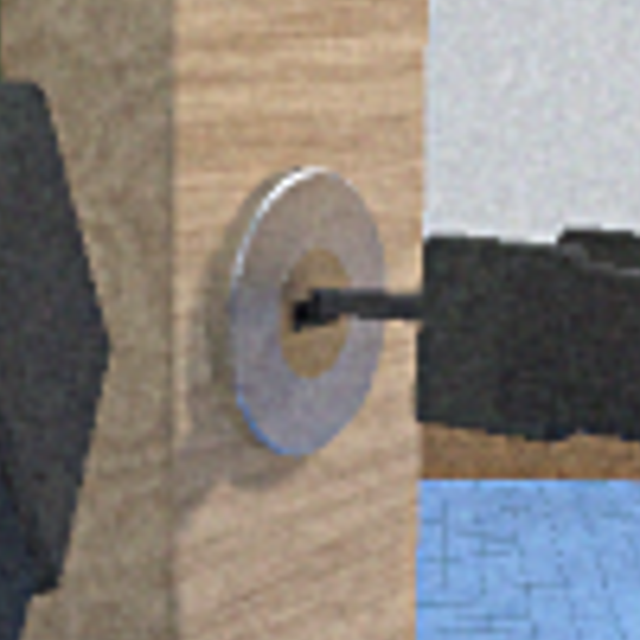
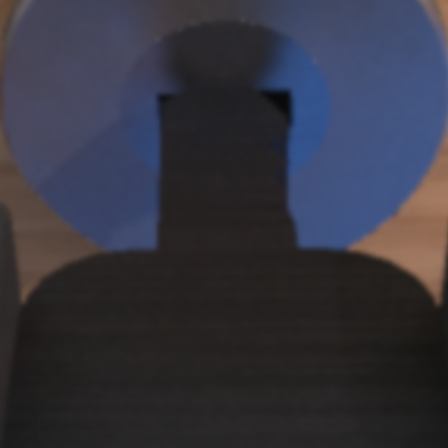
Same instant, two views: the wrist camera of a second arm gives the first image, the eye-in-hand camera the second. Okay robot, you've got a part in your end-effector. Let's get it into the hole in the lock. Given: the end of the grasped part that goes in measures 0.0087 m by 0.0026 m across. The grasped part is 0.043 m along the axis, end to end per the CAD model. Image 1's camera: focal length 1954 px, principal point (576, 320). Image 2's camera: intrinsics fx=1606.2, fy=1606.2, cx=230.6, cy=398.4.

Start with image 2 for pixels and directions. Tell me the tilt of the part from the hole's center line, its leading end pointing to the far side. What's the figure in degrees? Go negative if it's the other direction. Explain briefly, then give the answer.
Leading end at (225, 93)
30 mm back along its center line: (230, 396)
If it were straight, that would be at (227, 406)
The difference has a component of 9.4 px to the near side
At about 12.51 px/mm, that's 9.4 / 12.51 = 0.8 mm
Its back end leans asin(0.8 / 30) = 2° that way, so its leading end points to the far side
Answer: 2

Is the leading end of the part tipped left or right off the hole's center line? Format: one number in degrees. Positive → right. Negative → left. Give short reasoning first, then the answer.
Leading end at (225, 93)
30 mm back along its center line: (230, 396)
If it were straight, that would be at (227, 406)
The difference has a component of 3.3 px right
At about 17.93 px/mm, that's 3.3 / 17.93 = 0.2 mm
Its back end leans asin(0.2 / 30) = 0° that way
Answer: 0

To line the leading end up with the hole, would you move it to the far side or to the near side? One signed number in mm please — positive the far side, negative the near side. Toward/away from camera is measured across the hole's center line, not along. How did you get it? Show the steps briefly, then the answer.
Image 2: leading end at (225, 93), hole at (225, 110)
Image 1: leading end at (317, 299), hole at (315, 313)
Let g be the gap along the axis, d the offset away from image 2's camera, and s the offset to the right in image 2
s ≈ 0.0 mm
In image 2 it looks -1.2 mm out along the axis: 0.58 g + 0.81 d = -1.2
In image 1 it looks 0.1 mm out along the axis: 0.84 g + 0.07 d + 0.54 s = 0.1
Solving: g = 0.3 mm, d = -1.7 mm
Answer: 1.7

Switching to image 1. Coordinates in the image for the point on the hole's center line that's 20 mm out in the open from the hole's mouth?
(473, 329)

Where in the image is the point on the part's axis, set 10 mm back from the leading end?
(395, 304)

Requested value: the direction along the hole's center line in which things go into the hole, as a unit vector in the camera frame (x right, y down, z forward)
[-0.90, -0.09, 0.43]

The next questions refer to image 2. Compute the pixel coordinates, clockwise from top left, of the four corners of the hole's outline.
(156, 94), (291, 88), (292, 127), (160, 132)

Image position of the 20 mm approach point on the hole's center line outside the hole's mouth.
(226, 303)

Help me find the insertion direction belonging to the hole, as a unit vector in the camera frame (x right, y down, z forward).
[-0.01, -0.72, 0.70]

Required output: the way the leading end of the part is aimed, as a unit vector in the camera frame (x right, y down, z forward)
[-0.01, -0.70, 0.72]

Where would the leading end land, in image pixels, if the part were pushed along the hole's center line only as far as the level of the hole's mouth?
(225, 92)

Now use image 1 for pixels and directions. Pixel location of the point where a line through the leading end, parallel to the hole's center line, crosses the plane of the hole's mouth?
(315, 299)
